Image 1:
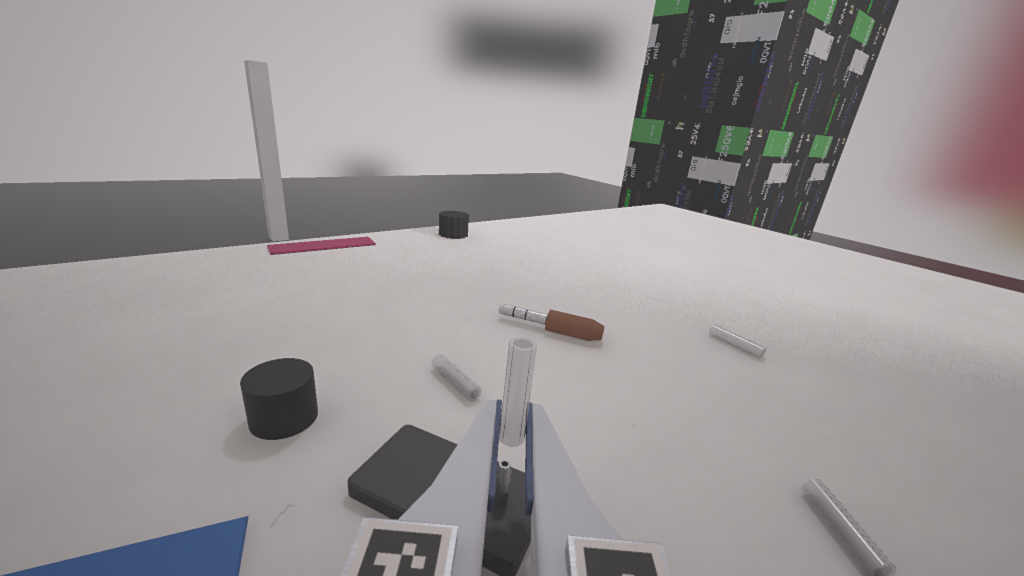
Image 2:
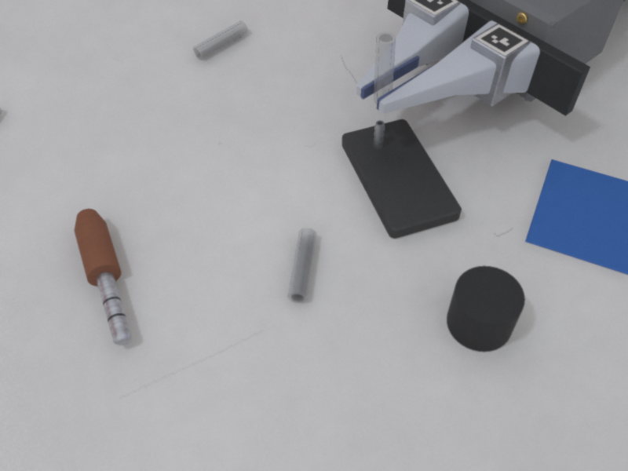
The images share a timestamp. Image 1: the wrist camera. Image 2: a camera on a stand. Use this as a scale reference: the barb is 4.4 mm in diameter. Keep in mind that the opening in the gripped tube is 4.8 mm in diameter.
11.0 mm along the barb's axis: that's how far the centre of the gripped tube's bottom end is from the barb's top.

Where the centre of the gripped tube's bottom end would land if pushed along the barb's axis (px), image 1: [508, 468]
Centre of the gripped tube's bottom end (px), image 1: [511, 438]
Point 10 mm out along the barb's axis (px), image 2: [381, 104]
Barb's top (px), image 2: [380, 123]
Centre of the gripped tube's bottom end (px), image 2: [382, 99]
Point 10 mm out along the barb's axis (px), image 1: [507, 437]
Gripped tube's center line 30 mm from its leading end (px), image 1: [523, 343]
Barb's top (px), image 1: [504, 463]
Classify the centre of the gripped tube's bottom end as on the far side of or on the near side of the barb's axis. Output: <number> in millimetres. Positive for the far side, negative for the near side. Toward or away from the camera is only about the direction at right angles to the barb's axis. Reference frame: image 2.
2
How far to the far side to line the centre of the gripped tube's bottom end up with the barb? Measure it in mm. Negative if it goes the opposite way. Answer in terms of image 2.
-2
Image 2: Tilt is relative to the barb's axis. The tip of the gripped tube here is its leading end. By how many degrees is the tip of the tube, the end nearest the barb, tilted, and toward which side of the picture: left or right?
2° to the right
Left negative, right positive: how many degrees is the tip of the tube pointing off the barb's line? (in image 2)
2°
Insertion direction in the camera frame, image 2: [0.01, 0.61, 0.79]
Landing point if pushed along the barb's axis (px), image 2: [380, 120]
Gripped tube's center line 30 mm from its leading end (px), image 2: [385, 38]
